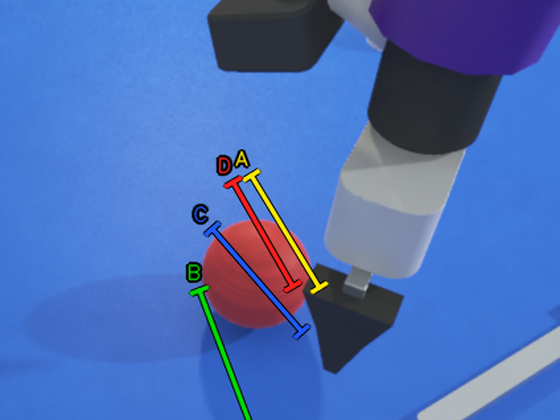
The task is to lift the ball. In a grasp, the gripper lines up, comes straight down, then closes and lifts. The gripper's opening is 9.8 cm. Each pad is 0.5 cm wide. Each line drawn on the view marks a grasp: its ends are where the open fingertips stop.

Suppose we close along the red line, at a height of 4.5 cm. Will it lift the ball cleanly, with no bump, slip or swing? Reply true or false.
false
